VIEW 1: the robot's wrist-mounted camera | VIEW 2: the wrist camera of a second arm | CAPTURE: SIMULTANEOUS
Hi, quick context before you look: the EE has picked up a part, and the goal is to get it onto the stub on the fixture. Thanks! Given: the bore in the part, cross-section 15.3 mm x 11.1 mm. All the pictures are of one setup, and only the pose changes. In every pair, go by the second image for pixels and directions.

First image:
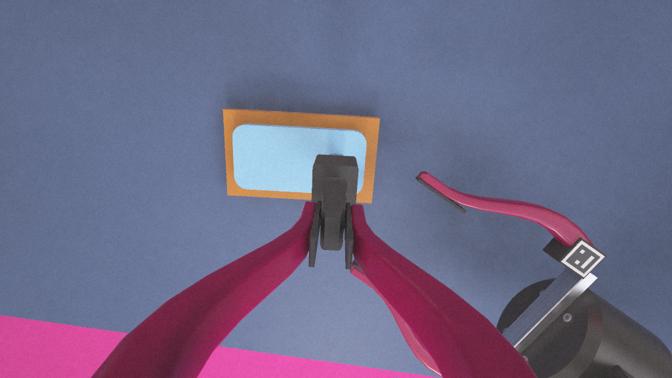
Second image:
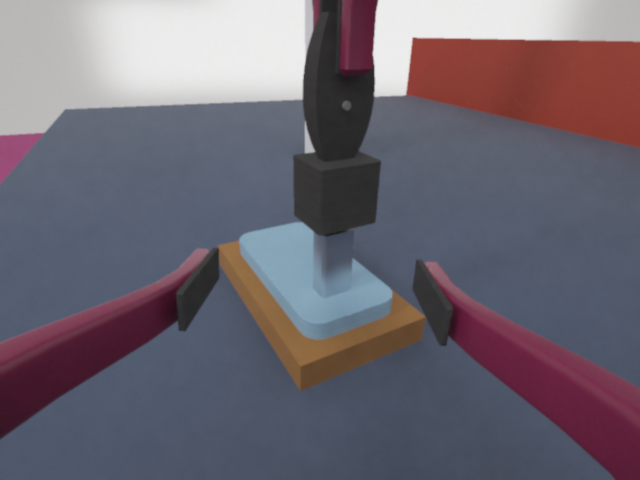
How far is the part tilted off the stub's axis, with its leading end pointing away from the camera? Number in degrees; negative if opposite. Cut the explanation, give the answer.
0
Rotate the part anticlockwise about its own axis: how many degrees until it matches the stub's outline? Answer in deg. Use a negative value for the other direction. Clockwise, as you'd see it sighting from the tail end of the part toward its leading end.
0
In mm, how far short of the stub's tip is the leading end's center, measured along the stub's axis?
4 mm

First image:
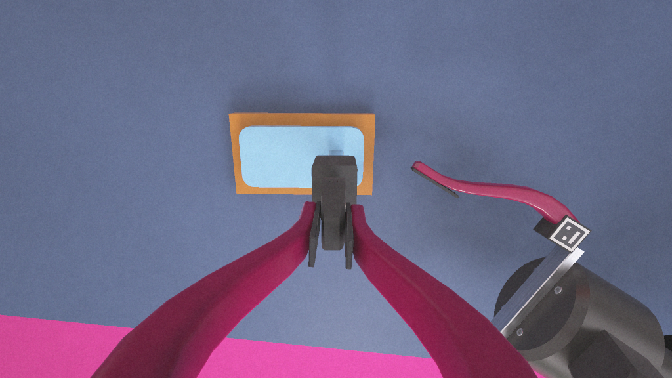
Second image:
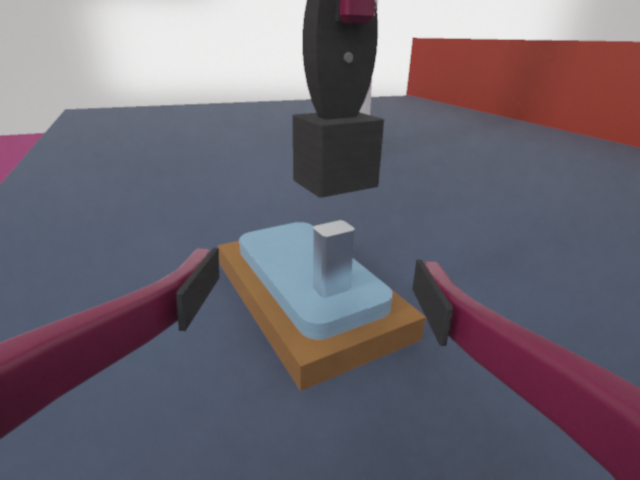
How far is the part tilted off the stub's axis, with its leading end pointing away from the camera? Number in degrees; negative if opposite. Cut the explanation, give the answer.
0
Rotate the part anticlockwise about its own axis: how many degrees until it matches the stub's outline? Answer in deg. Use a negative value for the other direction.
0
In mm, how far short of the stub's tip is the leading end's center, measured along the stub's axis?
19 mm
